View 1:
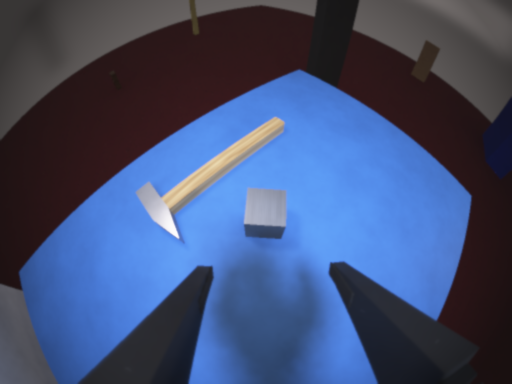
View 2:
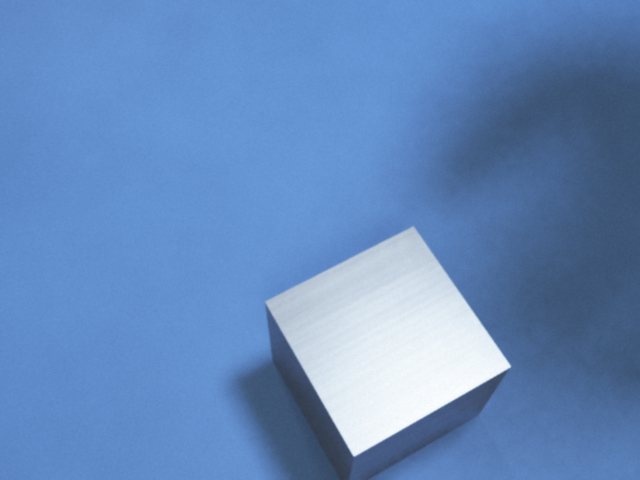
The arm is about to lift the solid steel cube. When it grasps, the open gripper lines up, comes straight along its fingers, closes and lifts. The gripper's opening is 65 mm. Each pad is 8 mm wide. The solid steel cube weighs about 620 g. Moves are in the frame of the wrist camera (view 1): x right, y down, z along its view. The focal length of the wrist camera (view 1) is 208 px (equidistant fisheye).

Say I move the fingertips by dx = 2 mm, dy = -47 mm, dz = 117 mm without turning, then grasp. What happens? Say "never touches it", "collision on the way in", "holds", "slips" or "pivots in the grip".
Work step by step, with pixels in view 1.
Open fingertips: (235, 188) and (295, 188)
Their height above the table: 47 mm
Way in: clear.
Between the pads: nothing. They close 2 mm short of it.
Answer: never touches it
